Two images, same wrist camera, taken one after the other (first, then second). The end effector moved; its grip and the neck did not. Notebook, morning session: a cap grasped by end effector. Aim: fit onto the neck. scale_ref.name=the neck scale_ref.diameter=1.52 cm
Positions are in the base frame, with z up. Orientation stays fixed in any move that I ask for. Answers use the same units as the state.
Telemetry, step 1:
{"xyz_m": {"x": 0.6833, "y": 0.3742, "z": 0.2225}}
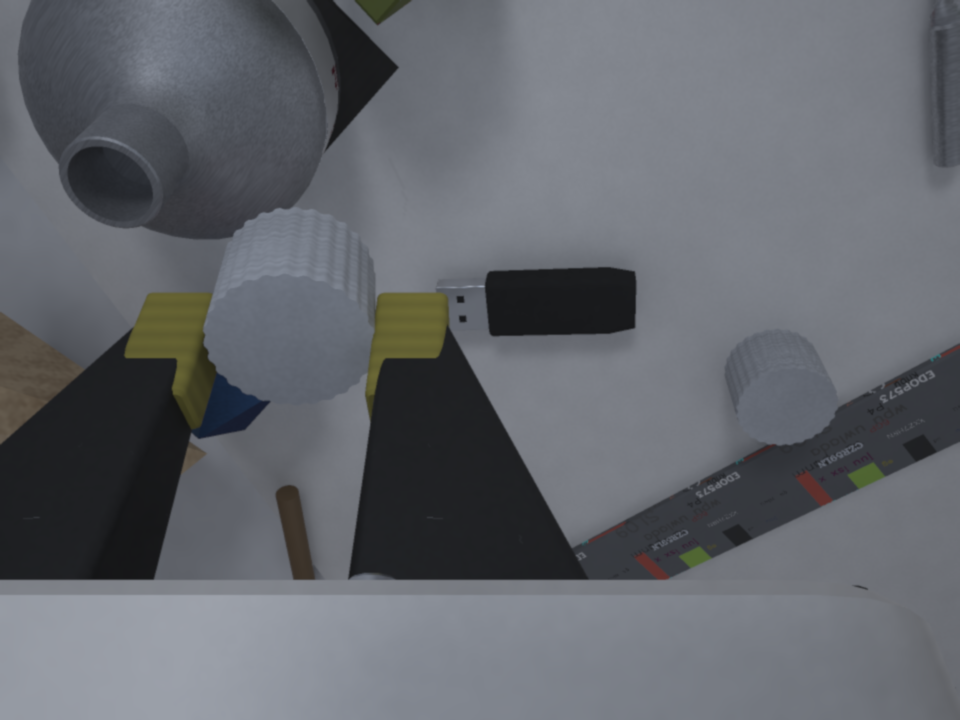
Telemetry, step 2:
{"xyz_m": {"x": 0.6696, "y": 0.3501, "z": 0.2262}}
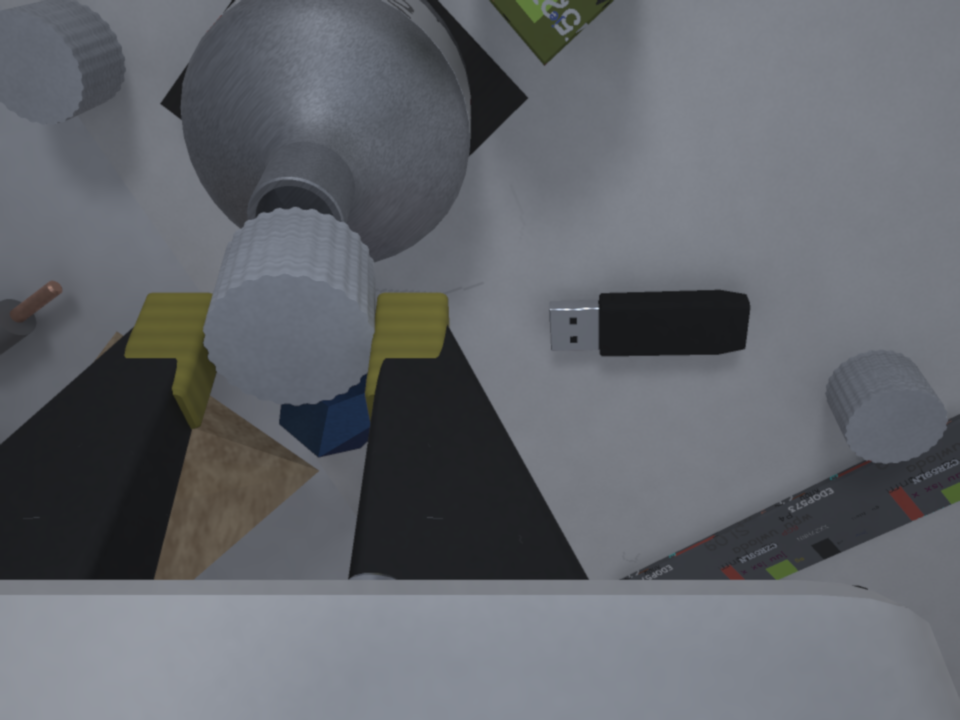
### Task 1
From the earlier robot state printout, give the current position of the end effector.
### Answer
{"x": 0.6696, "y": 0.3501, "z": 0.2262}
